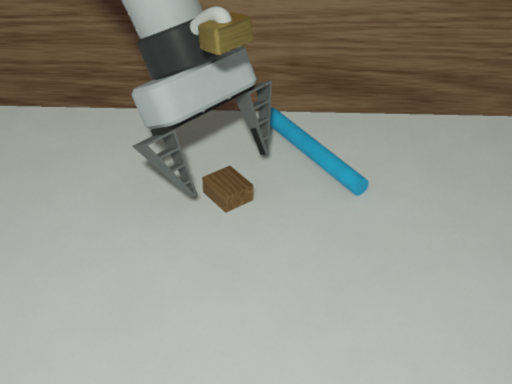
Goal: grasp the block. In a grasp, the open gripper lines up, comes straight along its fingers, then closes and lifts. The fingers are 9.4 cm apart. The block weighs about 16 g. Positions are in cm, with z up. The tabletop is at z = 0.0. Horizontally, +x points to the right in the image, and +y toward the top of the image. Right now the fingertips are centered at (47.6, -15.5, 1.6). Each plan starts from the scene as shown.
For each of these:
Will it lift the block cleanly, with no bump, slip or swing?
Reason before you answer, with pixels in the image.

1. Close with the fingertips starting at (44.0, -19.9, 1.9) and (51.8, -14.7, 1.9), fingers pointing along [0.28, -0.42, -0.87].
Open fingertips: (191, 198) and (272, 166)
Their height above the table: 1.9 cm
Way in: clear.
The fingers overlap it by 0.3 cm from their tips.
Width at the pads: 3.3 cm
Once gripped, the pads press on it about 5° from head-on.
Weight: about 16 g
Center of mass: (227, 188)
The pads can hold that.
Answer: Yes

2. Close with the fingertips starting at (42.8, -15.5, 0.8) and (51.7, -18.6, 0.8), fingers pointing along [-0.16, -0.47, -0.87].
Open fingertips: (183, 179) and (270, 199)
Their height above the table: 0.8 cm
Way in: clear.
The fingers overlap it by 1.5 cm from their tips.
Width at the pads: 5.2 cm
Once gripped, the pads press on it head-on.
Weight: about 16 g
Center of mass: (227, 188)
The pads can hold that.
Answer: Yes

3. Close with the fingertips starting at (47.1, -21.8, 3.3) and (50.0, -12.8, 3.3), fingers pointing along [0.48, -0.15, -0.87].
Open fingertips: (222, 200) and (253, 145)
Their height above the table: 3.3 cm
Way in: clear.
Between the pads: nothing. They close 1.3 cm short of it.
Answer: No
